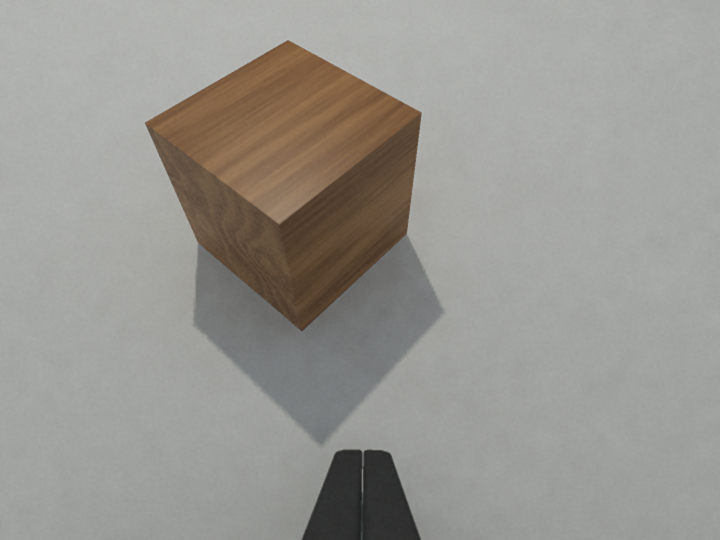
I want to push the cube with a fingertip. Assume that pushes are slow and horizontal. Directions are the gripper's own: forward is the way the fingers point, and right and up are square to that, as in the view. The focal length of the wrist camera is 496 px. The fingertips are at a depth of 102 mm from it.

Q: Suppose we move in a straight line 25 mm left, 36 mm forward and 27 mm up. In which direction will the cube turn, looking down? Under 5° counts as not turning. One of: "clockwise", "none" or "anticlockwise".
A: clockwise

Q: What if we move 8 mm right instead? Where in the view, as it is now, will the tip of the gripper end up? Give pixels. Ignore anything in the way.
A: (403, 460)
